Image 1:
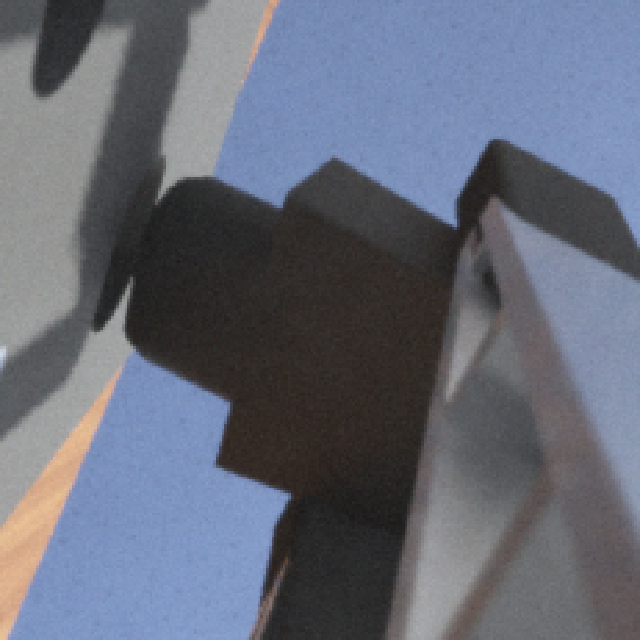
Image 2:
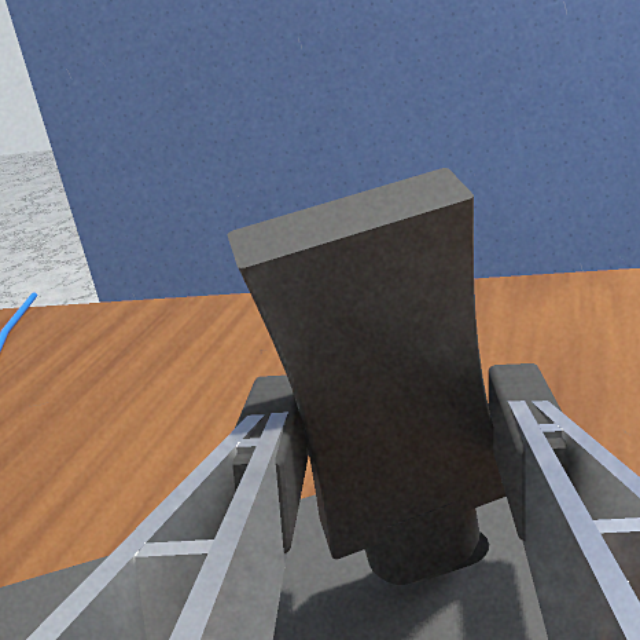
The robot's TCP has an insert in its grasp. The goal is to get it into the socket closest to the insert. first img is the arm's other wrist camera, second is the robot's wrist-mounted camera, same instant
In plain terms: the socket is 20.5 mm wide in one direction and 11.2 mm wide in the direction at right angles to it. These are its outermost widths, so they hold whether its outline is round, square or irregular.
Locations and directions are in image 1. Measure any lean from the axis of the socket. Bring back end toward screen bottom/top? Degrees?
Toward screen top, 2°
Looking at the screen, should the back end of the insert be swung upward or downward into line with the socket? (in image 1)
upward
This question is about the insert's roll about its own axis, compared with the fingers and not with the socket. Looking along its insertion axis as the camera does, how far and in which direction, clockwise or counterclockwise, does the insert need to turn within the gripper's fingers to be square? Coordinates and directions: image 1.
It needs to turn 16° clockwise in the fingers.
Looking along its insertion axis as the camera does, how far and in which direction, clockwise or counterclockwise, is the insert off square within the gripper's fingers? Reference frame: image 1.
It's 16° counterclockwise off square in the fingers.
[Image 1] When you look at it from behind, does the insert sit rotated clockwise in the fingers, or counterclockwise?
counterclockwise
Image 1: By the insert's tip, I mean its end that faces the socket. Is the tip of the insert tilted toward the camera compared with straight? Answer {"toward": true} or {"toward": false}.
{"toward": false}
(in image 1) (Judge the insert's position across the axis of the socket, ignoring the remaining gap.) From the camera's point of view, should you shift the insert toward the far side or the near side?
The far side
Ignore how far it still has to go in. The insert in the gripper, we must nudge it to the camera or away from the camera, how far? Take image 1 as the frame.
Away from the camera, 4.5 mm.
